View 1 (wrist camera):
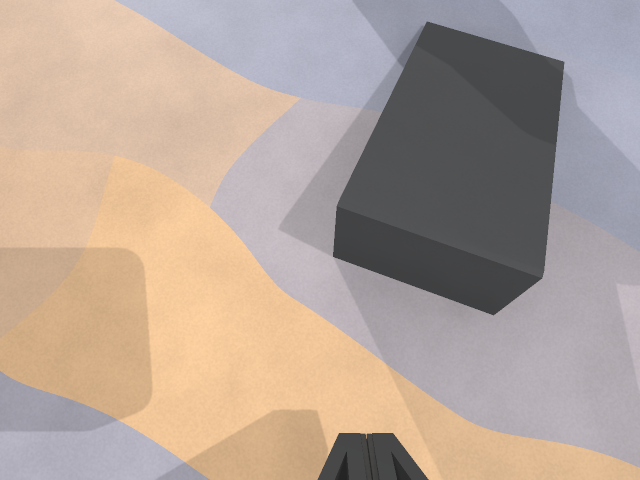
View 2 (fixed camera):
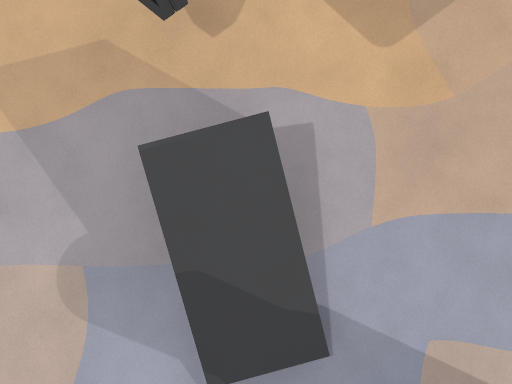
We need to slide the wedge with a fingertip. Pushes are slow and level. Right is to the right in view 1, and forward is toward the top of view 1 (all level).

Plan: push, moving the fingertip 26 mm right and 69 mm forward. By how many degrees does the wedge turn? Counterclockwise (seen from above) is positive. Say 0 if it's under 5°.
0

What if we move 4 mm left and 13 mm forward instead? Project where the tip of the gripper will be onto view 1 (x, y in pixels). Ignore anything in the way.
(346, 391)

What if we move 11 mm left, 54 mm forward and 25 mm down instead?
(315, 256)

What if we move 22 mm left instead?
(264, 455)
